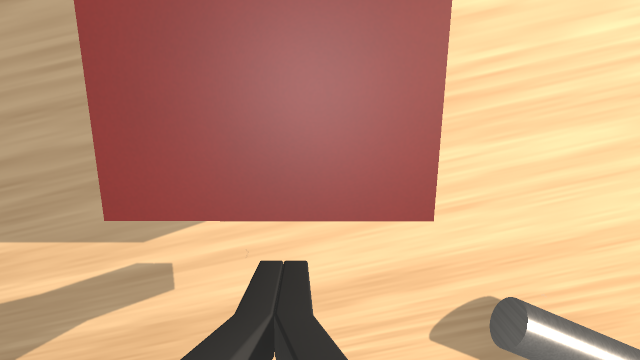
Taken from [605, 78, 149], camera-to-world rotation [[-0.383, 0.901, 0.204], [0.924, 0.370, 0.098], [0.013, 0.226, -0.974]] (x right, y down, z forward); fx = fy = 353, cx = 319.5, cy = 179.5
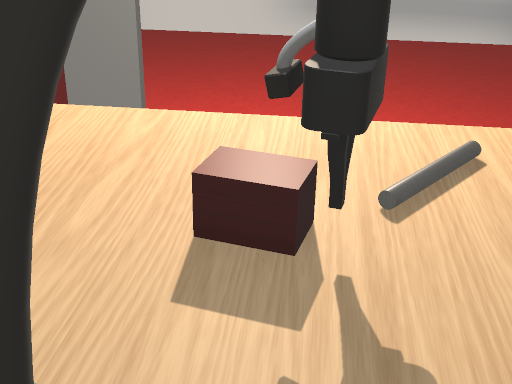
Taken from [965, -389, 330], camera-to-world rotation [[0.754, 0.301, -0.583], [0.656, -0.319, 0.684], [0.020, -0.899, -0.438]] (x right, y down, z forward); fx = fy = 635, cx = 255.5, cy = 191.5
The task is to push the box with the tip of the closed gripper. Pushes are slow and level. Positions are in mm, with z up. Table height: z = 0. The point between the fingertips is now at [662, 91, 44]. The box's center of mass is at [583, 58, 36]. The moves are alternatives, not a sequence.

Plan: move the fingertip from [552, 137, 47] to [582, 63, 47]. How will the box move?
It slides along with almost no turn.

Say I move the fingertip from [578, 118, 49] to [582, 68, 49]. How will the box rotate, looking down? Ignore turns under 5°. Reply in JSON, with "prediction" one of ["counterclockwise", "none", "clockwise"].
{"prediction": "none"}

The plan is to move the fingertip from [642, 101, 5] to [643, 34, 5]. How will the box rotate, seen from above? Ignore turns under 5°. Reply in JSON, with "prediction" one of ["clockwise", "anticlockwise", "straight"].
{"prediction": "clockwise"}

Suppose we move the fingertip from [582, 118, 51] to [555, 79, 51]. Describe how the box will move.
It slides, and turns counterclockwise by about 15° (seen from above).

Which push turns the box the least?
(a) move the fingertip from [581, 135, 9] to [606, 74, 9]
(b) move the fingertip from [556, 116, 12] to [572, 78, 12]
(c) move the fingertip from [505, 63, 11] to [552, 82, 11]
(b)

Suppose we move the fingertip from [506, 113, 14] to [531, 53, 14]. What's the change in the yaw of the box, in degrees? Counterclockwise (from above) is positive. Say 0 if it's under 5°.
31

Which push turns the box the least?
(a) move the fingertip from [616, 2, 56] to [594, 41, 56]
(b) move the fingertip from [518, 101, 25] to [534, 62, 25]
(a)

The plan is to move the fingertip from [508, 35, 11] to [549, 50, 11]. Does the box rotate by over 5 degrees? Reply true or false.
false

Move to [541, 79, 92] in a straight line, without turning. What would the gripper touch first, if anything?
The box

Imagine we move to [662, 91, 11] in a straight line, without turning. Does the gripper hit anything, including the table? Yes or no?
No

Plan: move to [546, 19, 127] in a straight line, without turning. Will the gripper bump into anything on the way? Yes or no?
Yes
